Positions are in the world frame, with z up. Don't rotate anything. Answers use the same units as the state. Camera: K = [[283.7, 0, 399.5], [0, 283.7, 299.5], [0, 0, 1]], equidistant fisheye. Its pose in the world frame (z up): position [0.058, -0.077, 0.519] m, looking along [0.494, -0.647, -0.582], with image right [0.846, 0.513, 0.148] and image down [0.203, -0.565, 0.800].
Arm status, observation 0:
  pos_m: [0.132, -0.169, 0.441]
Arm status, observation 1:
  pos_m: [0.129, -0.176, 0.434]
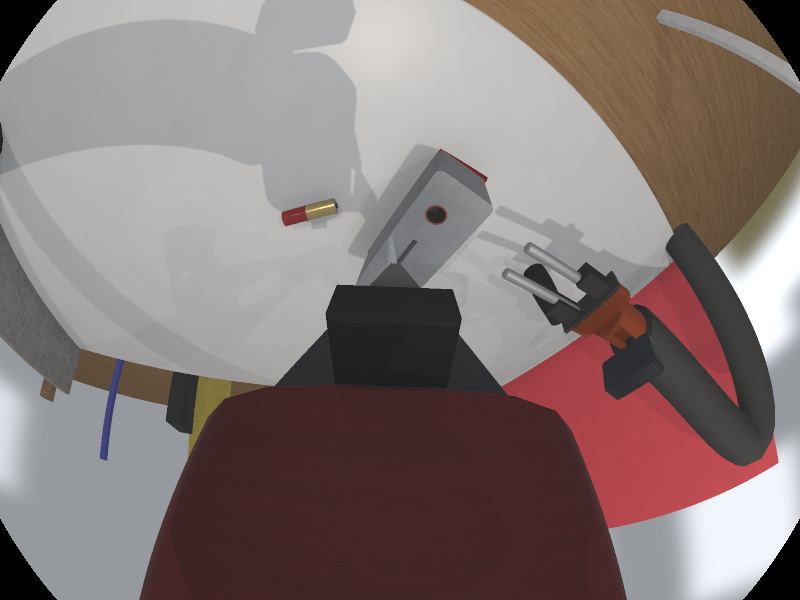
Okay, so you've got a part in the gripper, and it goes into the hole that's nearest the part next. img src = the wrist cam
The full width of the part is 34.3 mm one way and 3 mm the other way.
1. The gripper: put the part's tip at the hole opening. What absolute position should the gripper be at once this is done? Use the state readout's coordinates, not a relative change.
[0.143, -0.177, 0.424]
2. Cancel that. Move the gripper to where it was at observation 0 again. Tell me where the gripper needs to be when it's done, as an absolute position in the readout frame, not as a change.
[0.132, -0.169, 0.441]
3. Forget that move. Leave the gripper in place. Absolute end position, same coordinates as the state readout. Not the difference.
[0.129, -0.176, 0.434]
